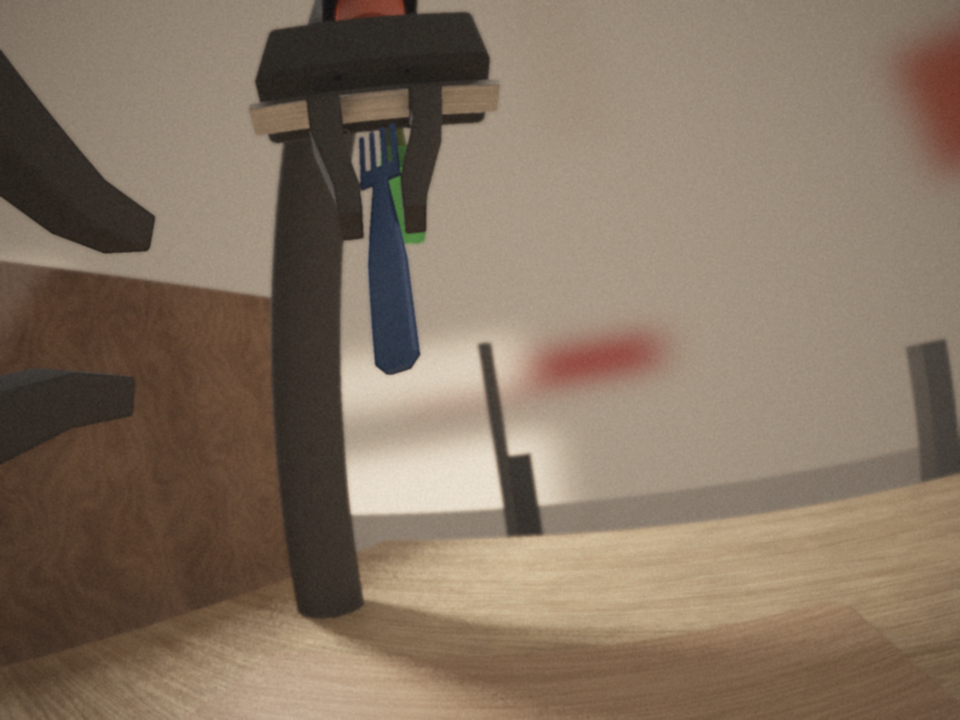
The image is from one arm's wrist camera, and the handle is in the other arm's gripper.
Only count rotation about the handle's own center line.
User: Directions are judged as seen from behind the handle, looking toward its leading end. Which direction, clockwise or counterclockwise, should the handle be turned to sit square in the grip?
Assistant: counterclockwise
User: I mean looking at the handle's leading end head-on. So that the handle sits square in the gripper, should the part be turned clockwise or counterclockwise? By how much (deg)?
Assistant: clockwise, 22 degrees
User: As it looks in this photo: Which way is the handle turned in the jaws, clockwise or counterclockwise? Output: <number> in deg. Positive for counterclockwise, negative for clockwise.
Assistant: 22
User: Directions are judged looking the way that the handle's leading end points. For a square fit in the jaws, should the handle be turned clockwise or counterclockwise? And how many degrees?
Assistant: counterclockwise, 22 degrees
